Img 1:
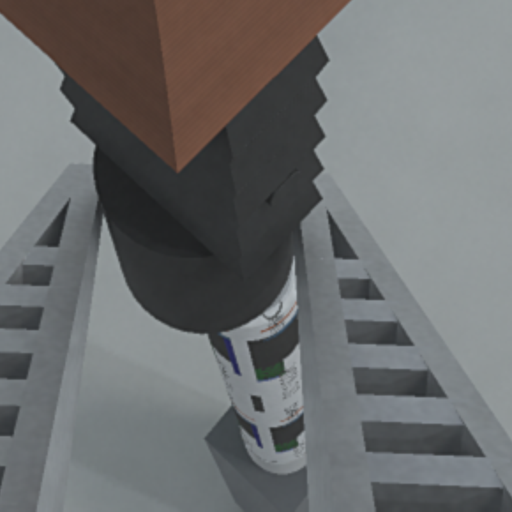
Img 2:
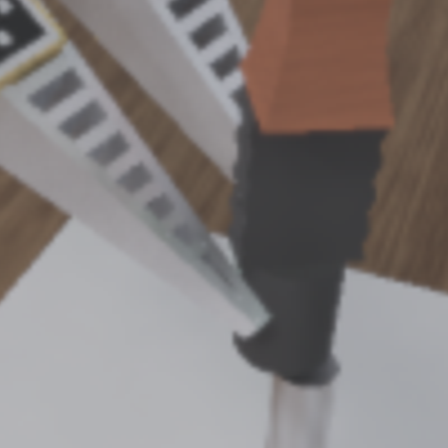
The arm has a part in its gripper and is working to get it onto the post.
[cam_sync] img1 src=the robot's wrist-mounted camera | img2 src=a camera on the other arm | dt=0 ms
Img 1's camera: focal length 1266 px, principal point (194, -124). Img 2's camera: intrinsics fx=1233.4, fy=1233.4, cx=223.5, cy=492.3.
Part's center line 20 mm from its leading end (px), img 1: (194, 165)
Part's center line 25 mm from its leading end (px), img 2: (297, 228)
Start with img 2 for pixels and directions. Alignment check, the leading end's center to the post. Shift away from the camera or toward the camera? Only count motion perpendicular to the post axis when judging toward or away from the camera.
Toward
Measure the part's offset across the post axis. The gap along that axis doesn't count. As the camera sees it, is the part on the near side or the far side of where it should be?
the far side
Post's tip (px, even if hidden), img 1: (225, 186)
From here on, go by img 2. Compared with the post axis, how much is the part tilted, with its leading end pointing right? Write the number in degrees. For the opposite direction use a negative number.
-1
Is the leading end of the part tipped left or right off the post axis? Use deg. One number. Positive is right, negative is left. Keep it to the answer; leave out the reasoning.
-1
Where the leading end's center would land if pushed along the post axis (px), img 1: (207, 247)
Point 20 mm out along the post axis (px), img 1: (208, 108)
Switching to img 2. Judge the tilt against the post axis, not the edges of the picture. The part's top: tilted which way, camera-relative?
Toward the camera.
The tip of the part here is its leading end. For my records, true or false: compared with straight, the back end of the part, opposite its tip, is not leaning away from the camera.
True
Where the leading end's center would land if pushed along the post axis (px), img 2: (282, 345)
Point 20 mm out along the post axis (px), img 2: (318, 272)
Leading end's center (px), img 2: (282, 342)
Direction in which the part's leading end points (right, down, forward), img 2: [-0.06, 0.65, 0.76]
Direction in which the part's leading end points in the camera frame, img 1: [0.06, 0.59, 0.80]
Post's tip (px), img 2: (306, 365)
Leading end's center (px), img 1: (206, 246)
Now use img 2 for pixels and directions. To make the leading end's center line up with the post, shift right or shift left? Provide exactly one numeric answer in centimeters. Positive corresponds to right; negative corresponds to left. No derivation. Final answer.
0.46
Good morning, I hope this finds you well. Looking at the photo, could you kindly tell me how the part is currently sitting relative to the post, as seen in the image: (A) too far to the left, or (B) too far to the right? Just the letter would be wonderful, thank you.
A
